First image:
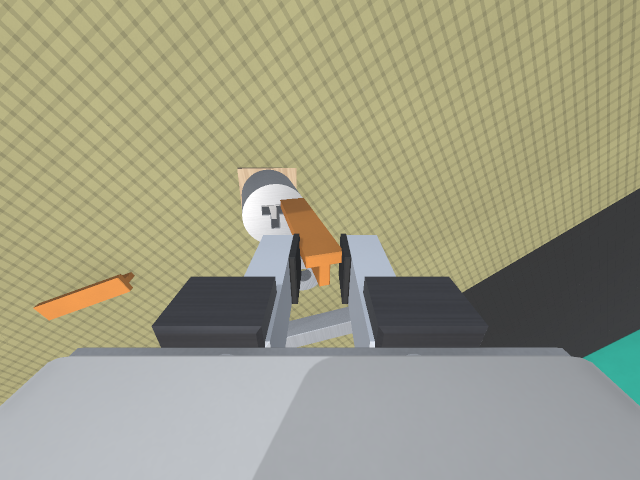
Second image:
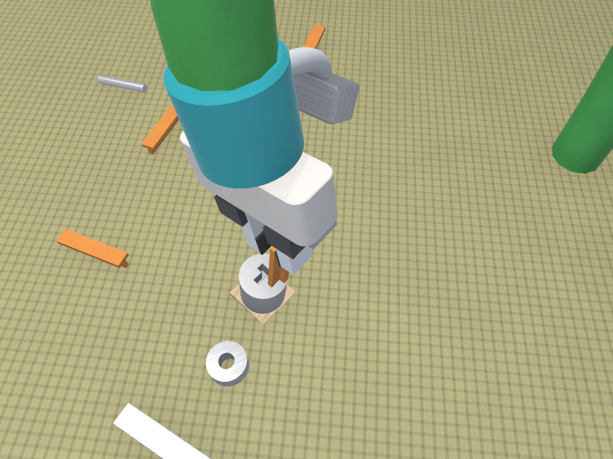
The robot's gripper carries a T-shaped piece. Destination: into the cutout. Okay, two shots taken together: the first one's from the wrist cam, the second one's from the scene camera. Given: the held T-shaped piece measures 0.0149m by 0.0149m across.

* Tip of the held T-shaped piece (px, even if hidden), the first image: (292, 209)
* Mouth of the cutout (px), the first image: (275, 216)
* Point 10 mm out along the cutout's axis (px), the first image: (277, 223)
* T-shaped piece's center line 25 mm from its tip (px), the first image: (300, 225)
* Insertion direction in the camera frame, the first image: [-0.28, -0.46, 0.84]
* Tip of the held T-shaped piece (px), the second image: (275, 279)
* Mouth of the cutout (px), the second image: (262, 275)
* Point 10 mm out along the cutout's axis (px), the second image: (262, 271)
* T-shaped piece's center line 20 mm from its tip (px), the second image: (276, 270)
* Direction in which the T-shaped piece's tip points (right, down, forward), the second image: [-0.09, 0.46, 0.88]
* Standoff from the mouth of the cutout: 1 mm
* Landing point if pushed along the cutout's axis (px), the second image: (275, 280)
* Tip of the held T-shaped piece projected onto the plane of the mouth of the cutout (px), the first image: (292, 209)

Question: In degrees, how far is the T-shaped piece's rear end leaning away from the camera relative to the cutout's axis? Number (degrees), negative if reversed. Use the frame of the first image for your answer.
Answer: -1

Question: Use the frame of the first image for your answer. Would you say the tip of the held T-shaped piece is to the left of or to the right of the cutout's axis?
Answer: Right

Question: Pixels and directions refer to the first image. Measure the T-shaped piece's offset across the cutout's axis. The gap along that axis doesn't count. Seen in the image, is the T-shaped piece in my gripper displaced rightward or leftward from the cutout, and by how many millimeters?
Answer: Rightward, 12 mm

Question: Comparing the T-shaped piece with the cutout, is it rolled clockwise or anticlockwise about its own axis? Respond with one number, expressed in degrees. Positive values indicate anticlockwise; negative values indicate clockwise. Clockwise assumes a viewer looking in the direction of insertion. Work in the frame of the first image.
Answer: 2
